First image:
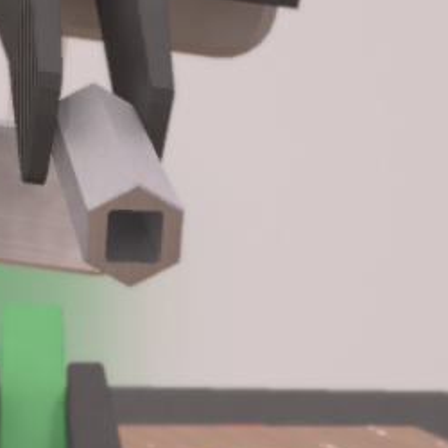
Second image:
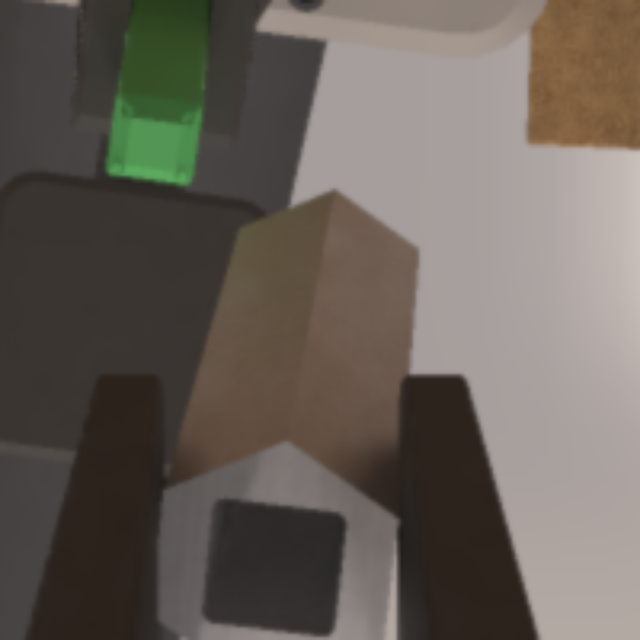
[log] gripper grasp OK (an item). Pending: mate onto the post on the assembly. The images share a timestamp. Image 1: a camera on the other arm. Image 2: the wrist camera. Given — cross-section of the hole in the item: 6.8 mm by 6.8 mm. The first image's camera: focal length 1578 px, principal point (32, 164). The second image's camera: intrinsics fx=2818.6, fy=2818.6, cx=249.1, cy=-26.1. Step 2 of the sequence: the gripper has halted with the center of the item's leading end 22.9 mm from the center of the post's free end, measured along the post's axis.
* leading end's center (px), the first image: (134, 236)
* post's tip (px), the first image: (32, 325)
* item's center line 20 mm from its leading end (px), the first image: (112, 181)
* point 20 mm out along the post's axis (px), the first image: (32, 245)
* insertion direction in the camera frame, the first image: [0.00, 0.38, -0.92]
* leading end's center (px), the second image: (324, 286)
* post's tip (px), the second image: (153, 144)
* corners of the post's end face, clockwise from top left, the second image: (122, 106), (193, 116), (184, 182), (113, 173)
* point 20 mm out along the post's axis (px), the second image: (140, 248)
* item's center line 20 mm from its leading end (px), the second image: (305, 396)
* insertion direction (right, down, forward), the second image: [0.01, -0.28, 0.96]
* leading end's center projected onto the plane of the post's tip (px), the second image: (319, 164)
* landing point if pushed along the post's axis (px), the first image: (147, 327)
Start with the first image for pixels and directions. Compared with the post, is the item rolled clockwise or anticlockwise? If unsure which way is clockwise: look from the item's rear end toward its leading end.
anticlockwise
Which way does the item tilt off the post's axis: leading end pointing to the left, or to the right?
right
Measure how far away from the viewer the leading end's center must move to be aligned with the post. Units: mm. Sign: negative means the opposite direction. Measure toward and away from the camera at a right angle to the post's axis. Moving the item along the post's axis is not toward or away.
-1
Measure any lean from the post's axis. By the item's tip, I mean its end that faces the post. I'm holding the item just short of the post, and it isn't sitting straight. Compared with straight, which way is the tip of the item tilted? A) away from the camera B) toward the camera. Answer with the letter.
B
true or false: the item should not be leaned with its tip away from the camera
false
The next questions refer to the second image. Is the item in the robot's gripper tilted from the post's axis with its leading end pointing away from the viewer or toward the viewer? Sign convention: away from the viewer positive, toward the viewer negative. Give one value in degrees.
4
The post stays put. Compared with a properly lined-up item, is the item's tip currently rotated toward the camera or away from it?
The tip is rotated 4° away from the camera.
